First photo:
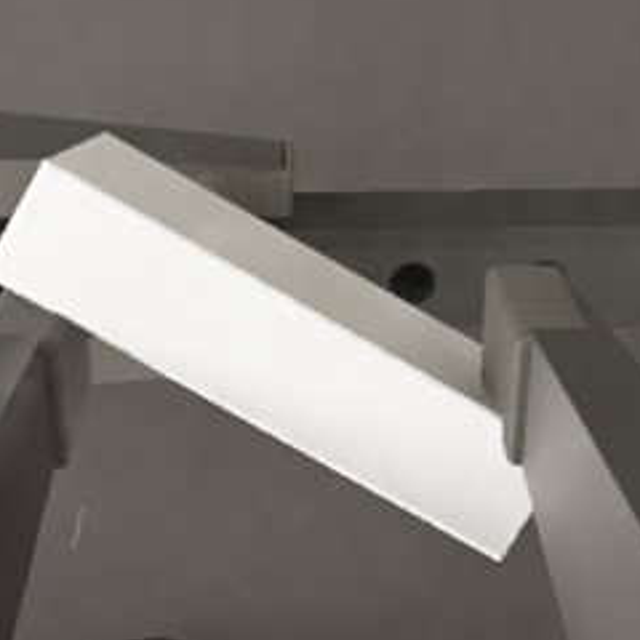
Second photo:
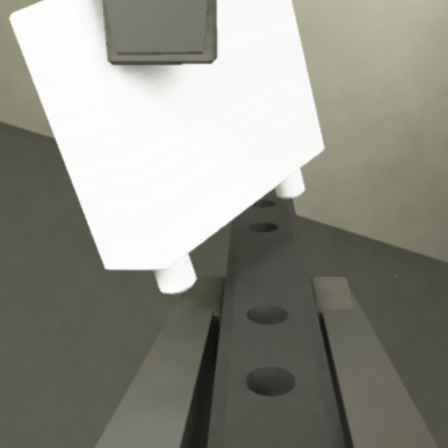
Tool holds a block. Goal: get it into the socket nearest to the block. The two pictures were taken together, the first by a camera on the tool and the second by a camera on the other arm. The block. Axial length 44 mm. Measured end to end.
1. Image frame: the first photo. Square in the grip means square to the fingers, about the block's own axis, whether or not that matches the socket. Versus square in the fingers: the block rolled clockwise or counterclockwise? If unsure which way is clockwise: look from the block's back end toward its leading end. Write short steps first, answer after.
Across its leading end, its midline runs from (123, 186) to (430, 360)
Square in the fingers, that would run from (101, 276) to (455, 272)
So it's rolled about 31° clockwise
Answer: clockwise
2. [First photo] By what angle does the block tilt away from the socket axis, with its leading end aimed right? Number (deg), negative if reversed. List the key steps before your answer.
Leading end at (277, 274)
30 mm back along its center line: (277, 328)
If it were straight, that would be at (278, 395)
The difference has a component of 1.3 px left
At about 9.43 px/mm, that's 1.3 / 9.43 = 0.1 mm
Its back end leans asin(0.1 / 30) = 0° that way
Answer: 0
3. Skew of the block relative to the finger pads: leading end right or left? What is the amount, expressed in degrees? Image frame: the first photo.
0 degrees
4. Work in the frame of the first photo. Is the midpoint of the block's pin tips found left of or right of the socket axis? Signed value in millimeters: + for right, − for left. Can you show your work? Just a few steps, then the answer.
Leading end at (277, 274), socket at (263, 285)
Gap along the axis ≈ 5.1 mm
Pushed straight in, it lands at (277, 258)
Its miss has a component of 14.2 px right
Scale that way ≈ 7.36 px/mm
Offset = 14.2 / 7.36 = 1.9 mm
Answer: 1.9
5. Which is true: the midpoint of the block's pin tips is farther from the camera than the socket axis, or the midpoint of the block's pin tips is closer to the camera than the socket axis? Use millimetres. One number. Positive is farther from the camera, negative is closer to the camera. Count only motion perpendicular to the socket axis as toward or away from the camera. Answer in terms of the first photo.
-4.1
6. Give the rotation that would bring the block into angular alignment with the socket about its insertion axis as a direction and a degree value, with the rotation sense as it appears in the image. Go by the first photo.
anticlockwise 31 deg
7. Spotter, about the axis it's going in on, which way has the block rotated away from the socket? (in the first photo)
Clockwise
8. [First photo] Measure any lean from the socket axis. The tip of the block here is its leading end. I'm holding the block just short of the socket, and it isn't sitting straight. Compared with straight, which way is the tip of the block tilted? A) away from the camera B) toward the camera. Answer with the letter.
A
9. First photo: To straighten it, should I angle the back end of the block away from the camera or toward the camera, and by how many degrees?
Away from the camera, 15 degrees
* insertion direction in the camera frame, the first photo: [0.02, -0.38, 0.92]
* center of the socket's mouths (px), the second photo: (265, 263)
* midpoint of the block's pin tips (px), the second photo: (243, 234)
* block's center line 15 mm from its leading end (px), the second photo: (221, 157)
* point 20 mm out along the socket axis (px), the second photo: (265, 157)
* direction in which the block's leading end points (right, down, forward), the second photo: [0.26, 0.90, 0.34]
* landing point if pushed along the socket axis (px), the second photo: (243, 259)
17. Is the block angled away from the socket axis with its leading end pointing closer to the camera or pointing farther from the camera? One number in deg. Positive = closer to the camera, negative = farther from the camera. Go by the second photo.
0
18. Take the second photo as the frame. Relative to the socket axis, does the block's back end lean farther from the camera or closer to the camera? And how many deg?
0 degrees
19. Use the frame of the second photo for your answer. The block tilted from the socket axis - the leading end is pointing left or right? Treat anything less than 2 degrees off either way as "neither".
right
